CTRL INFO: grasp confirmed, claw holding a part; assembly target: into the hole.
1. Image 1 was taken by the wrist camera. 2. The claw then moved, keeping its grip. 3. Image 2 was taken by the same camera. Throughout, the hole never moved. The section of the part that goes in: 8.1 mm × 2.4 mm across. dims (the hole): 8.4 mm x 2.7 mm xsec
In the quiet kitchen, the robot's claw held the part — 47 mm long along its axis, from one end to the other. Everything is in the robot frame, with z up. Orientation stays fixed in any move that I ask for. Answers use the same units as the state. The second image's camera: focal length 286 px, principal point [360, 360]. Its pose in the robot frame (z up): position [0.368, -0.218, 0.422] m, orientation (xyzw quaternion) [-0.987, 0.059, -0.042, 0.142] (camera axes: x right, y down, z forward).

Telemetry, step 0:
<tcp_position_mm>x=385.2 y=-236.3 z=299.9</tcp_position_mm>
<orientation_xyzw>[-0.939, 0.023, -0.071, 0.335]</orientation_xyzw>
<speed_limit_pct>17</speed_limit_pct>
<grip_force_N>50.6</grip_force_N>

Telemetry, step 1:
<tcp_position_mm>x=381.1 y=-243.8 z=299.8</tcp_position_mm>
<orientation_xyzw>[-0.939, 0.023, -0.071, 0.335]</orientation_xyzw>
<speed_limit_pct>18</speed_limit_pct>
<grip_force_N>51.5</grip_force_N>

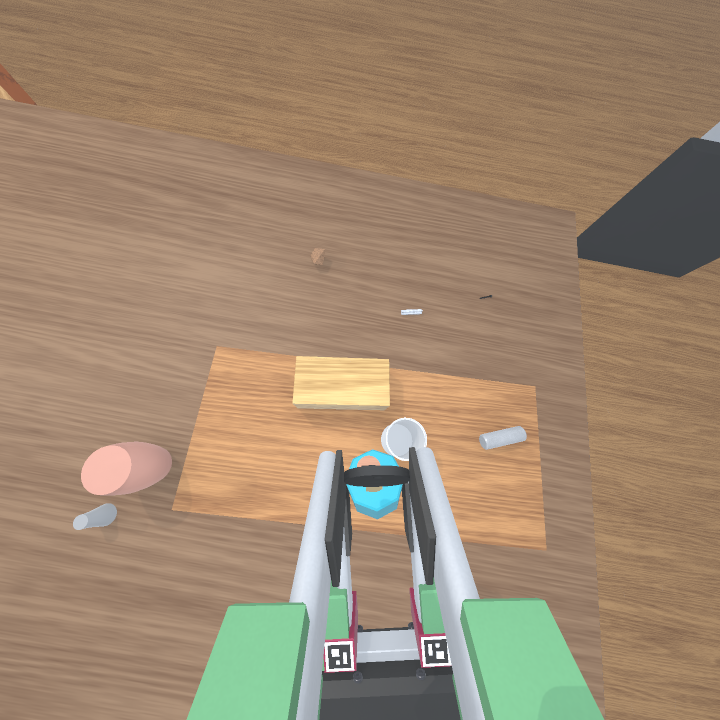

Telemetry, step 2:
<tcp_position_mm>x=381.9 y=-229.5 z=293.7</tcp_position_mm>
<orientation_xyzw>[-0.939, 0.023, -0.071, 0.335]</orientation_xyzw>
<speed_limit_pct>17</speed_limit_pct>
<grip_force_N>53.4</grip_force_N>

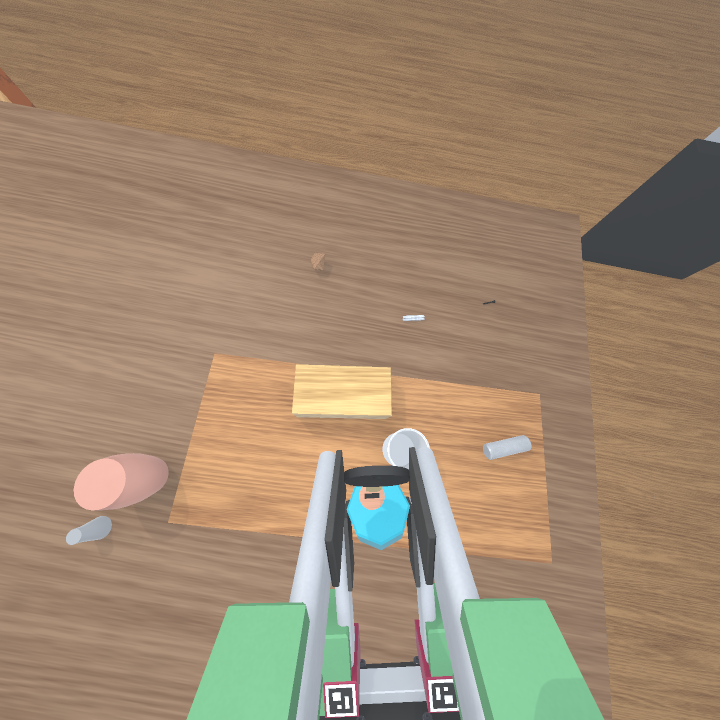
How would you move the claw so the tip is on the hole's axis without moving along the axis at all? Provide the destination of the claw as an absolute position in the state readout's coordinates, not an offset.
x=380.7 y=-229.1 z=293.4
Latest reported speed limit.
17%
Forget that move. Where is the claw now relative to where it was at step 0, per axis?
x=-3.3 y=6.8 z=-6.2
